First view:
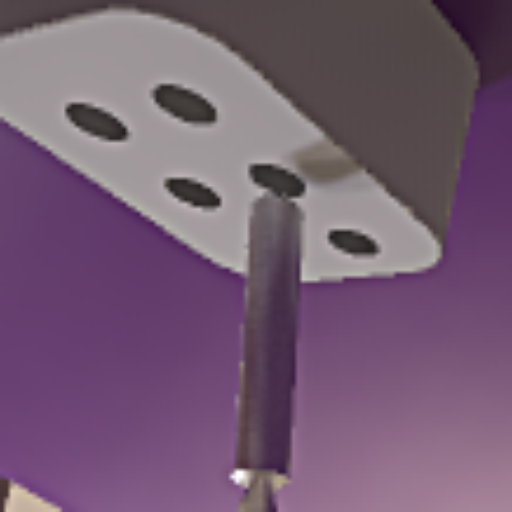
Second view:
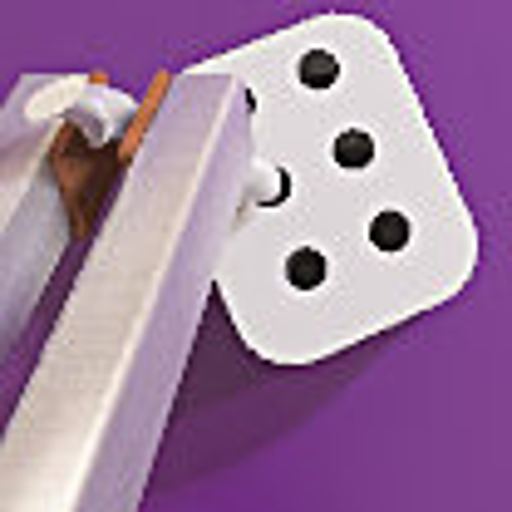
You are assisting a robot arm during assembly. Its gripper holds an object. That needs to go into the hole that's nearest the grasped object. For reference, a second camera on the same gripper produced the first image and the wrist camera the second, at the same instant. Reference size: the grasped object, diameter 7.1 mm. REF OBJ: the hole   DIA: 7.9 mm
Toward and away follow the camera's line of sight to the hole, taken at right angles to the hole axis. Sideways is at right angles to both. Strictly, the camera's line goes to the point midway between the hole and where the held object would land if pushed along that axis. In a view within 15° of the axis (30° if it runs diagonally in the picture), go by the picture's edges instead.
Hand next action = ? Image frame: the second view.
Tilt the object's rear end 9° to the right, pivoting on its leading end. Move the object 0.9 mm to the right. Then slide it straight in.
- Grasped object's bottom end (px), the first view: (278, 206)
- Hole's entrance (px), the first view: (277, 180)
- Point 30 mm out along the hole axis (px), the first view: (231, 381)
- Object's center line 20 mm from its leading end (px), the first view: (269, 341)
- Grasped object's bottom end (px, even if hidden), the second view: (262, 183)
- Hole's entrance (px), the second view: (269, 186)
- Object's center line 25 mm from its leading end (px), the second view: (224, 168)
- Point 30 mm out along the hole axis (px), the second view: (255, 165)
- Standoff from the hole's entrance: 3.8 mm
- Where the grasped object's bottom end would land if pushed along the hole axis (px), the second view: (264, 186)
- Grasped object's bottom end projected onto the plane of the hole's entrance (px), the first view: (283, 181)
